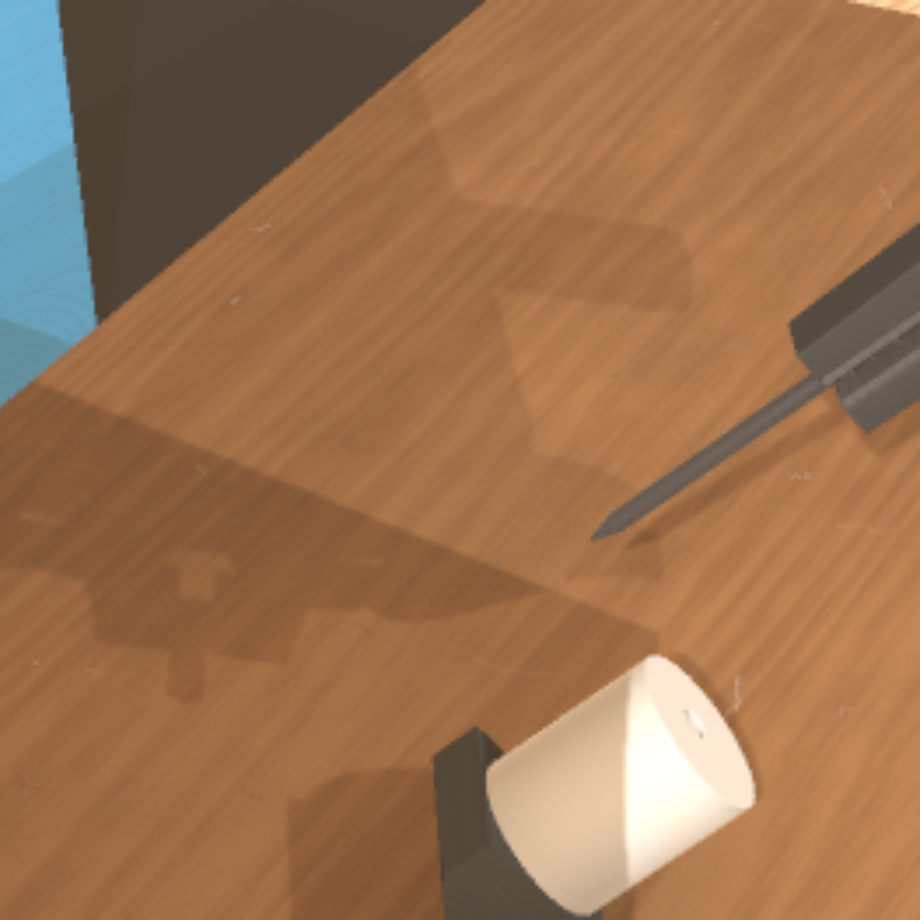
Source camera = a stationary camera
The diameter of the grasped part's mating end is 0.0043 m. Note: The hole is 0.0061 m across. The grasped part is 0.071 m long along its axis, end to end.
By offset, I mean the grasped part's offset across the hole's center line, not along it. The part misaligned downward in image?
No
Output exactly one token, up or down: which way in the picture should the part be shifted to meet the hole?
down
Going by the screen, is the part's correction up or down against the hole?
The correction is down on the screen.
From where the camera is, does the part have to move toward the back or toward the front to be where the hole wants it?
front
